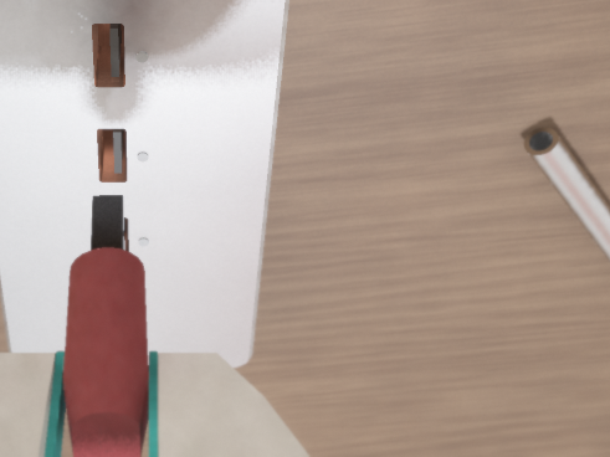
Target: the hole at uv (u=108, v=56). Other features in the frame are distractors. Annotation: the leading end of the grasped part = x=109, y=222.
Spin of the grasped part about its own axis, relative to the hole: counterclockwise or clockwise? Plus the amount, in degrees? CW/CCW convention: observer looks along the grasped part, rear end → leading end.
0°
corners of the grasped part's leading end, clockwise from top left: x=92, y=194, x=123, y=193, x=124, y=250, x=95, y=250
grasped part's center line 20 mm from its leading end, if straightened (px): x=101, y=340
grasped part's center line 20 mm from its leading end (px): x=107, y=341

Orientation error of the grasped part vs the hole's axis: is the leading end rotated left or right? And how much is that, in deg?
2° left
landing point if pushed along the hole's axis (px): x=114, y=128

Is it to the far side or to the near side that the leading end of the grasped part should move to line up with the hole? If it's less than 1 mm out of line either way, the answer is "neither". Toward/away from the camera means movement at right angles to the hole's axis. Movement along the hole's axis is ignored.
near side

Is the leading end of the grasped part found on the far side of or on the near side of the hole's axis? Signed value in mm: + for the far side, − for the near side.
15.0
